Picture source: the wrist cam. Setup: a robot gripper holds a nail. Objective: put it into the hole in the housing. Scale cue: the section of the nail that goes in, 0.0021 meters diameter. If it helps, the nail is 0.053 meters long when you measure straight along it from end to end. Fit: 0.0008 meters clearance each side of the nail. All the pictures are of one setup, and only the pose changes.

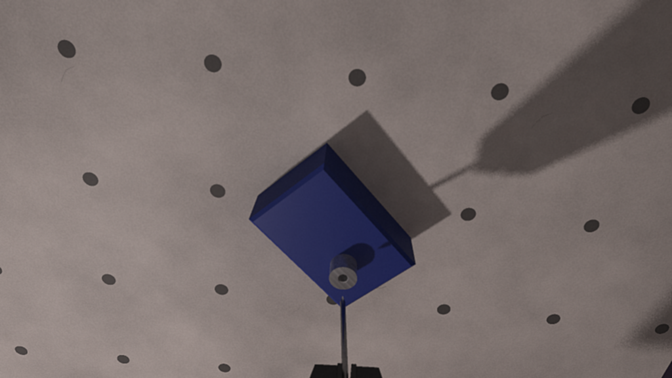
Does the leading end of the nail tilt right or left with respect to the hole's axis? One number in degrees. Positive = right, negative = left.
-2.9
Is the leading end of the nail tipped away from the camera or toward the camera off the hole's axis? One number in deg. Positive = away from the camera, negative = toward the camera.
-4.9
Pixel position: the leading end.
(342, 296)

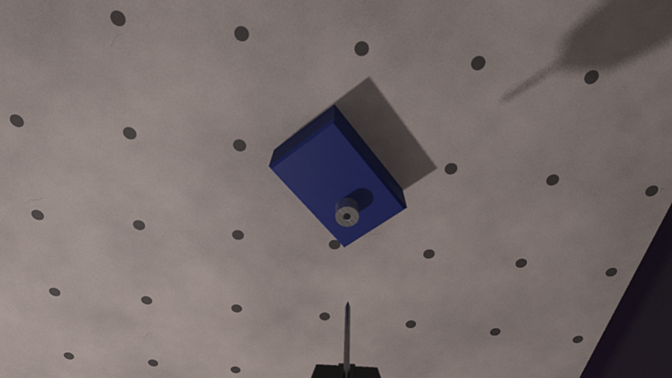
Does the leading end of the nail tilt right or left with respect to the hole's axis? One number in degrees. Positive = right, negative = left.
+1.5
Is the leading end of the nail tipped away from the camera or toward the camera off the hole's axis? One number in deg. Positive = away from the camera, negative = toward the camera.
+0.3
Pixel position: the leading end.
(347, 301)

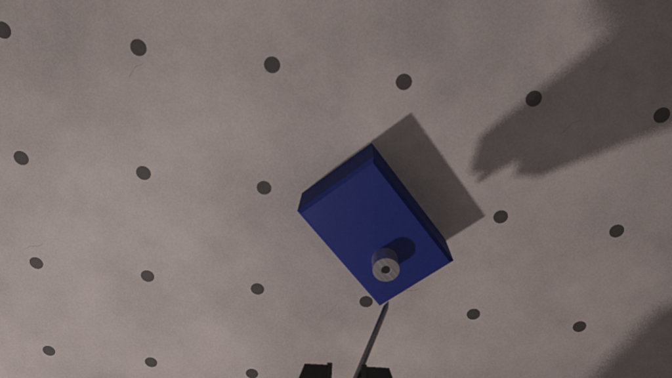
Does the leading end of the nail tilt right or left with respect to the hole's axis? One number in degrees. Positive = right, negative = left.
+21.6
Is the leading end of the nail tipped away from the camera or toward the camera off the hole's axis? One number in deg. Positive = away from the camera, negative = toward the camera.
-8.0
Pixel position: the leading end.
(388, 301)

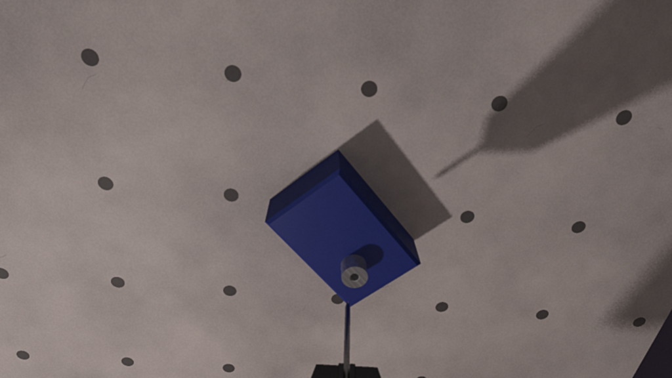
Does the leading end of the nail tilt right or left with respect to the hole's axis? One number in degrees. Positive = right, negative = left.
+3.2
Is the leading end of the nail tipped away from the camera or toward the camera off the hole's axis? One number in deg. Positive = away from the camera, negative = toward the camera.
-0.5
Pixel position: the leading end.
(347, 301)

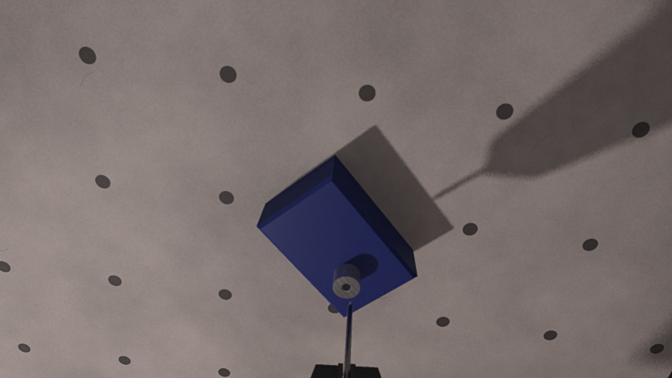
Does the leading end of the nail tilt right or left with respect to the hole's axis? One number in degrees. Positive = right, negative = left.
+0.4
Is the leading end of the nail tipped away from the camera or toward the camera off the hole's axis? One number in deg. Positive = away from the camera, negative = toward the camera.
-0.9
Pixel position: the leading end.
(350, 302)

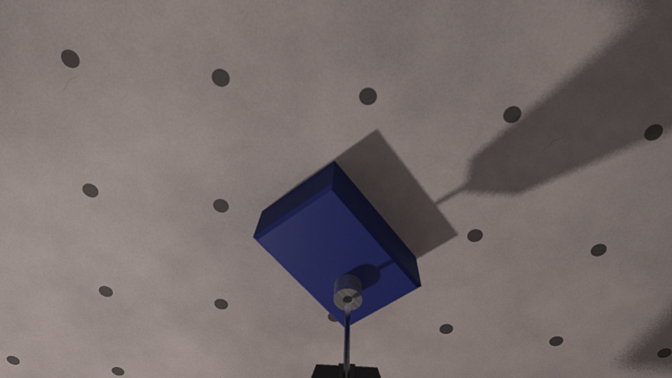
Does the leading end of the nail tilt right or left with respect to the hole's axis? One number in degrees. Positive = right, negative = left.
0.0
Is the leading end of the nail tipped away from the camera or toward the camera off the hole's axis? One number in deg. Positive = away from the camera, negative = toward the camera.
0.0
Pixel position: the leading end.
(347, 301)

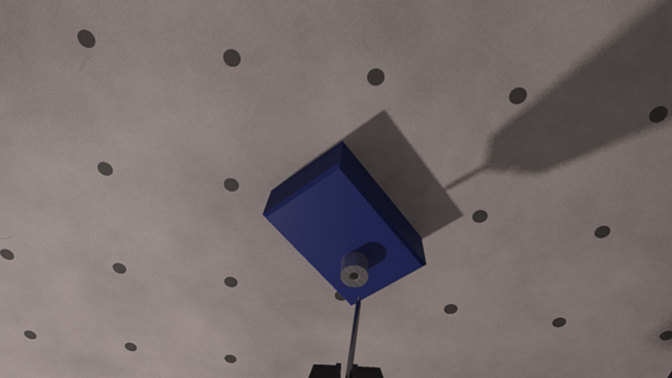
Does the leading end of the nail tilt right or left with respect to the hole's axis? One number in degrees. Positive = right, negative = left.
+4.9
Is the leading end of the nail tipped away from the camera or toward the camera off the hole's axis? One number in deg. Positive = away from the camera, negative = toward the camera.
-4.7
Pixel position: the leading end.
(359, 296)

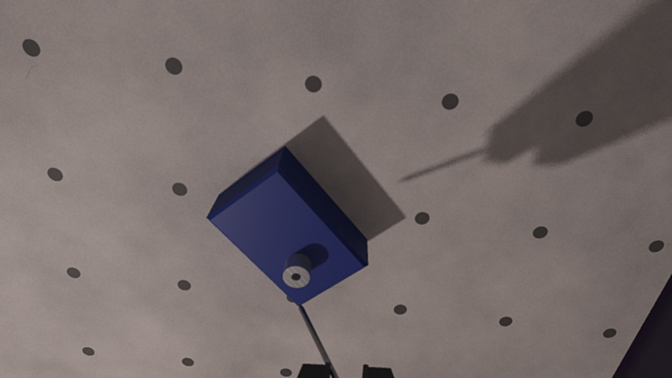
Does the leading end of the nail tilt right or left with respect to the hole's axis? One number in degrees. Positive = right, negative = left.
-24.9
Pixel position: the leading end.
(298, 303)
